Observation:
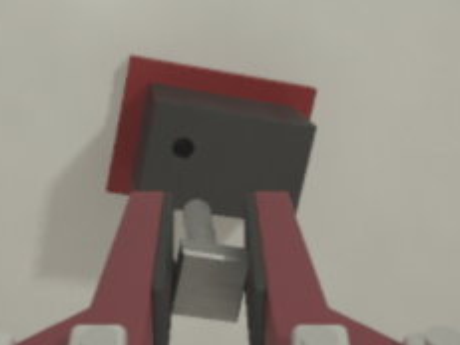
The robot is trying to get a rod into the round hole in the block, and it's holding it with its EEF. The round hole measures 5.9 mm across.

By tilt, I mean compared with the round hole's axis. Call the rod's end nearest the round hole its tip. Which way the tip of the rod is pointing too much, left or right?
It points too much to the right.
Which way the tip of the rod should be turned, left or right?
It should be turned to the left.
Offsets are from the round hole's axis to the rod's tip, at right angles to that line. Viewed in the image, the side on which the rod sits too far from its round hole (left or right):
Left
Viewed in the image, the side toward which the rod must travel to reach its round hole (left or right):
Right
